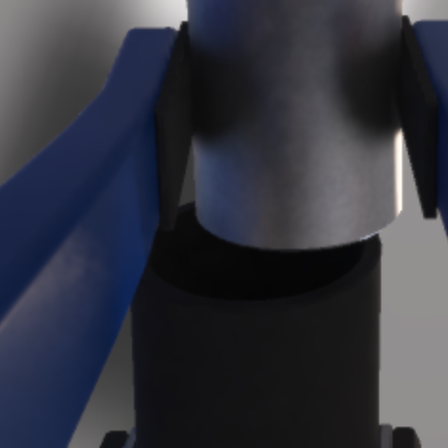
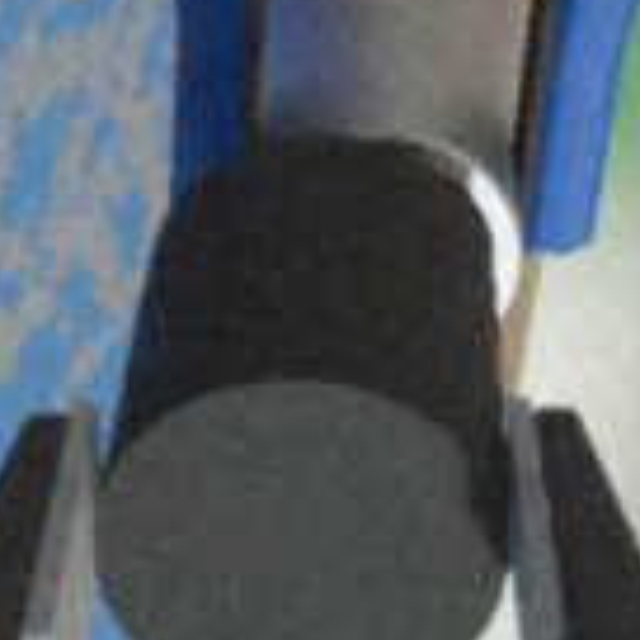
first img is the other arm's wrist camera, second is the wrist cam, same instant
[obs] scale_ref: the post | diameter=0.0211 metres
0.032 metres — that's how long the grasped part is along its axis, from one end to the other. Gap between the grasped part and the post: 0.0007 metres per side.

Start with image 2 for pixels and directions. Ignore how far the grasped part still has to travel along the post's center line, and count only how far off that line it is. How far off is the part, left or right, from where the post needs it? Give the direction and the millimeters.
4.5 mm left
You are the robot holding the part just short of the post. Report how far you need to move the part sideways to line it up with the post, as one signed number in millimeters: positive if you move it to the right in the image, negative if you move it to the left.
+4.5 mm
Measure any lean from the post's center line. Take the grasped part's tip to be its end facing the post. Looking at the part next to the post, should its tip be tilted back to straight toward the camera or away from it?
Its tip should be tilted back away from the camera.
